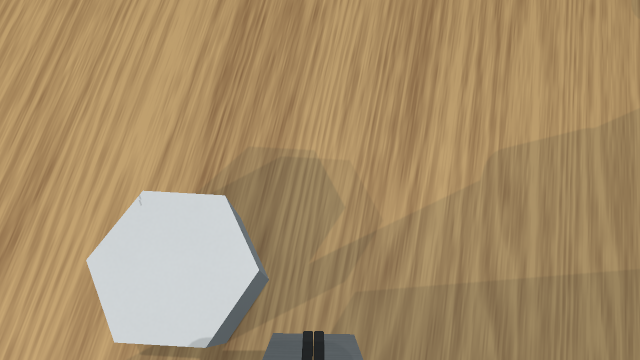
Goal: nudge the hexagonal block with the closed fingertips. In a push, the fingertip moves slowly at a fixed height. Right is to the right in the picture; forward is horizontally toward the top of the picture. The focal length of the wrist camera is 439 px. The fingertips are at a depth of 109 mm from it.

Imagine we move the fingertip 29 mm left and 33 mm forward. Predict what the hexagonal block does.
It slides, and turns counterclockwise by about 35° (seen from above).
